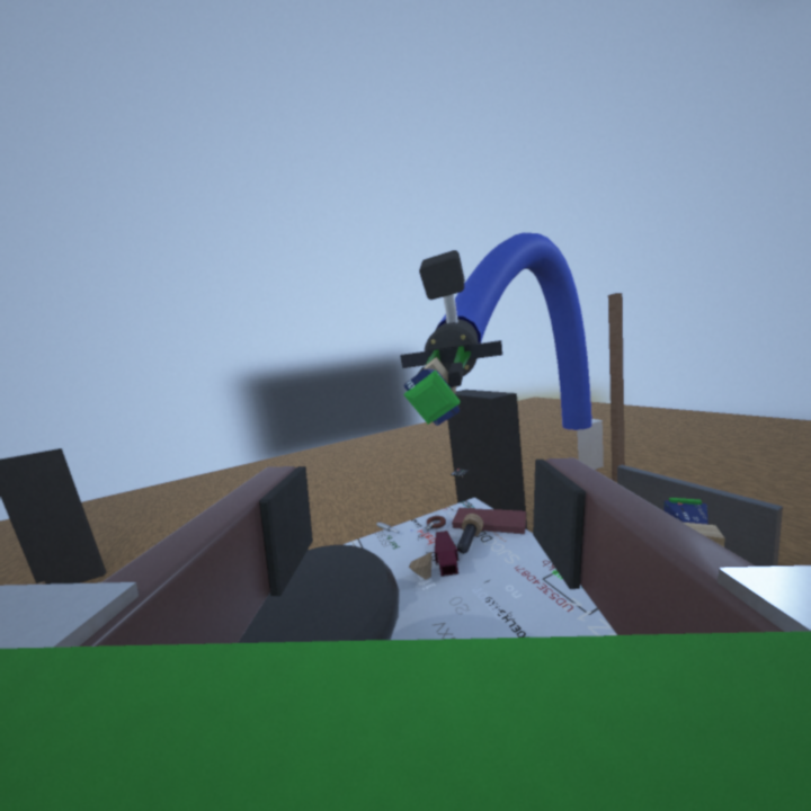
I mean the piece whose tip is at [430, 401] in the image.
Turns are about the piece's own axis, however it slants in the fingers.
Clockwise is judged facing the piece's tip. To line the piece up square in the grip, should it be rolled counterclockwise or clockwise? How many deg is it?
Clockwise, 30 degrees
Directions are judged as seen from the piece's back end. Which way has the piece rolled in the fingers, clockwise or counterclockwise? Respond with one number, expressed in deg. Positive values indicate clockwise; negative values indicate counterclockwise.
30
